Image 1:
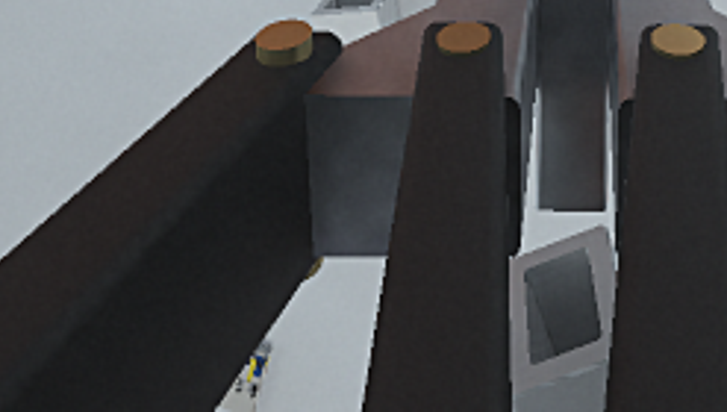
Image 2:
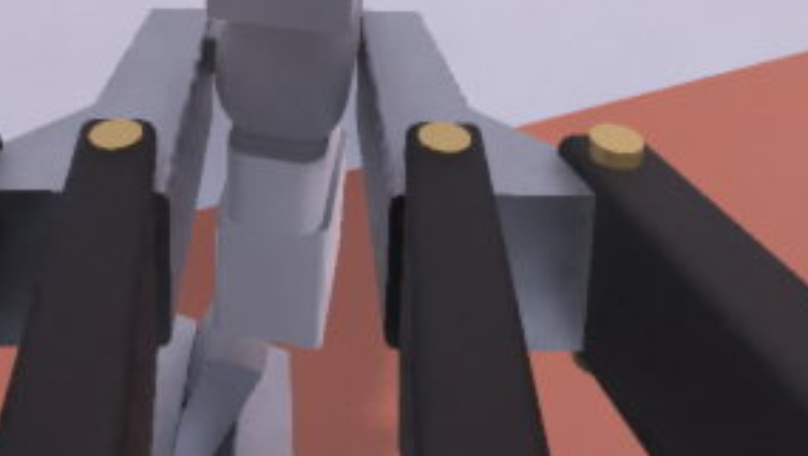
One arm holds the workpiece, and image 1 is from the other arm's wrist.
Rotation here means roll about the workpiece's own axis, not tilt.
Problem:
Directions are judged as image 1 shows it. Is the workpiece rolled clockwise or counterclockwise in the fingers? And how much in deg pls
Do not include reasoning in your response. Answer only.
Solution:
10° counterclockwise

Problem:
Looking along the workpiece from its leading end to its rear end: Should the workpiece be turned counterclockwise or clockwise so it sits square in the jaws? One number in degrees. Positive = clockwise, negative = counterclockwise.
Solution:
10

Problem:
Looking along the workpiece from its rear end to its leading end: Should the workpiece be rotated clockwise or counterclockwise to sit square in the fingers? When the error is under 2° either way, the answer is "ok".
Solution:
Counterclockwise
